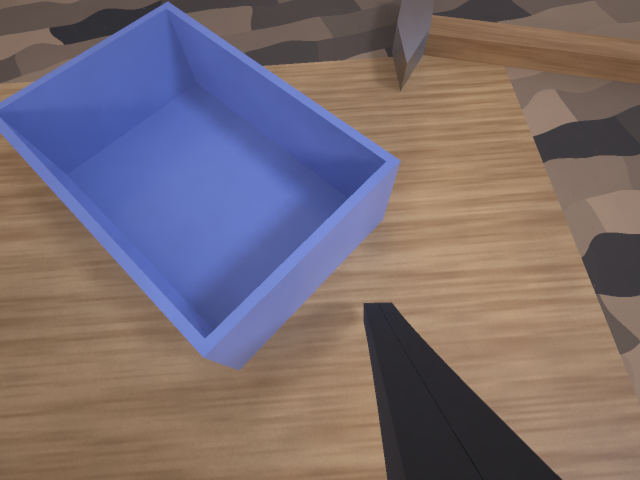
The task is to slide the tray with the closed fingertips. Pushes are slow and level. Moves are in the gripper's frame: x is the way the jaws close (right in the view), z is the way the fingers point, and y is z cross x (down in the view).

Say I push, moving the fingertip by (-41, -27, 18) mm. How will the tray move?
It slides along with almost no turn.

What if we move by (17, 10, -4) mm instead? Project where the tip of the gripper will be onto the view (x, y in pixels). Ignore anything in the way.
(419, 335)

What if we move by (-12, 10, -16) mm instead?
(353, 352)

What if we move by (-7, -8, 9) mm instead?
(356, 285)

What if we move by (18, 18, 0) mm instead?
(420, 348)

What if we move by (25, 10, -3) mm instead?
(439, 334)

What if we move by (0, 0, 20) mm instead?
(370, 295)
